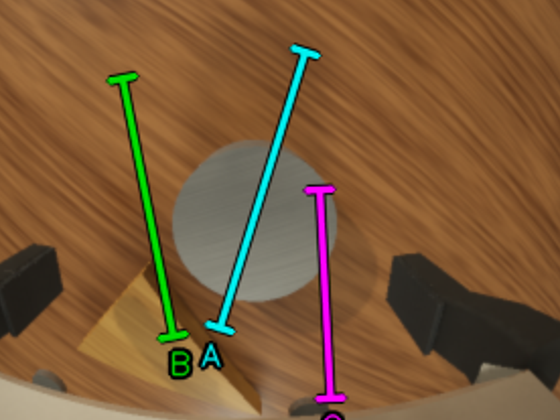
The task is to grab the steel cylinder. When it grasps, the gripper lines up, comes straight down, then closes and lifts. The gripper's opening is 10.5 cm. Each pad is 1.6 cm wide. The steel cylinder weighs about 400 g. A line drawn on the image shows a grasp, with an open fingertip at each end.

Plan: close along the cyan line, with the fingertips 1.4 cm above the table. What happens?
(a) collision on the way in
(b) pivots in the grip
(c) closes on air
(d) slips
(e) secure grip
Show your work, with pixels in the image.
Open fingertips: (219, 328) and (305, 52)
Way in: clear.
The fingers overlap it by 1.1 cm from their tips.
Width at the pads: 5.1 cm
Once gripped, the pads press on it head-on.
Weight: about 400 g
Center of mass: (254, 217), 0.0 cm horizontally from the middle of where it's gripped
The pads can hold that.
Answer: e
